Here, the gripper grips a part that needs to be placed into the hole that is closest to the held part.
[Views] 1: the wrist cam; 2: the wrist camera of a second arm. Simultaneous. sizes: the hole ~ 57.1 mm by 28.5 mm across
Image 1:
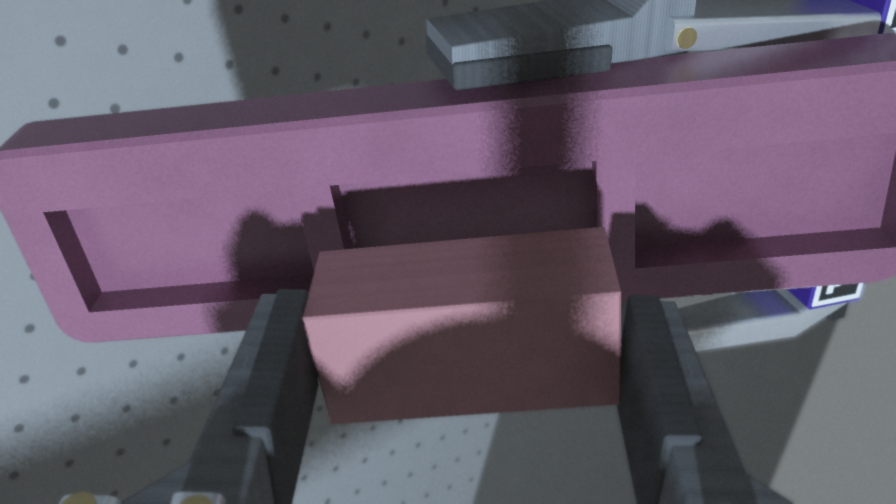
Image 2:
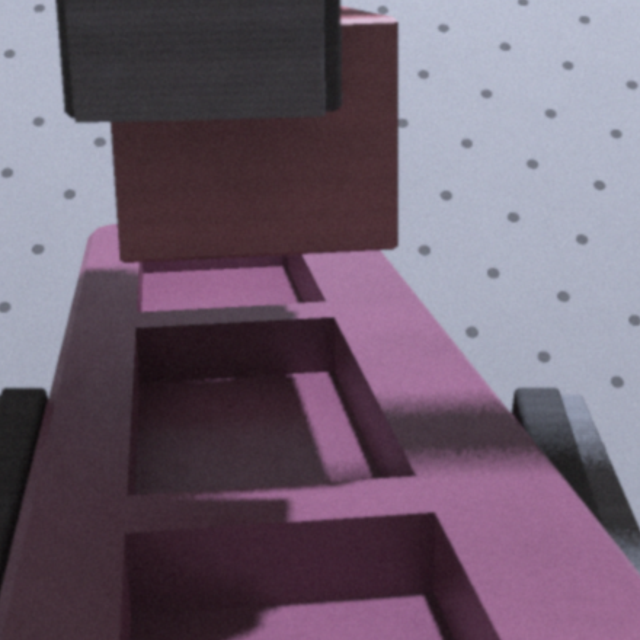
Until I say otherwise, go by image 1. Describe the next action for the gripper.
It's lined up and straight, so guide it straight in.
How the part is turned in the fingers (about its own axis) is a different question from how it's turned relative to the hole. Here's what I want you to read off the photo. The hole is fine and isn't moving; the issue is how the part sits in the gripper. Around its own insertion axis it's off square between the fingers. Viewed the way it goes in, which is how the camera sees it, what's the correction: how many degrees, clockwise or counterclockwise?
7 degrees clockwise
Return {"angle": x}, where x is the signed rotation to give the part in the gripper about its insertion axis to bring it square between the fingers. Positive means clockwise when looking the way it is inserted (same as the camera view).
{"angle": 7}
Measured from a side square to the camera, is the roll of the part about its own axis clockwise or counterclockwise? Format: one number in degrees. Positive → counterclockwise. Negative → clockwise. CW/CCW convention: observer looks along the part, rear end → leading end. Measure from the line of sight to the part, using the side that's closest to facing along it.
6
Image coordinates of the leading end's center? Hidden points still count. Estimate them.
[467, 292]
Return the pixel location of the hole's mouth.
[468, 229]
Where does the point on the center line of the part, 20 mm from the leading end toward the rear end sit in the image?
[466, 359]
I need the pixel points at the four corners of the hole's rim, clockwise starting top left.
[329, 185], [596, 160], [598, 271], [353, 291]
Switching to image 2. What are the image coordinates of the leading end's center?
[240, 202]
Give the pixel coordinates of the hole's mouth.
[250, 388]
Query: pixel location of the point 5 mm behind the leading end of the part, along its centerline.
[238, 158]
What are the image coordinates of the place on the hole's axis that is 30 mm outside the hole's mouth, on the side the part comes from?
[241, 139]
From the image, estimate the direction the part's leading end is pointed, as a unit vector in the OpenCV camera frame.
[0.03, 0.95, 0.30]
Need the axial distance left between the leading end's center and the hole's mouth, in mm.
22.8 mm
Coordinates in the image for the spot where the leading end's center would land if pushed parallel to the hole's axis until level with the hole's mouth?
[247, 388]
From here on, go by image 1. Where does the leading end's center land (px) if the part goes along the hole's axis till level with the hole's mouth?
[468, 231]
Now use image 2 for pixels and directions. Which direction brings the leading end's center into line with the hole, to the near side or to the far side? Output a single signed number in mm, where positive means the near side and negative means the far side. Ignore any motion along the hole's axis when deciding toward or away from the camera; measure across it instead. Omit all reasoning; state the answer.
0.0
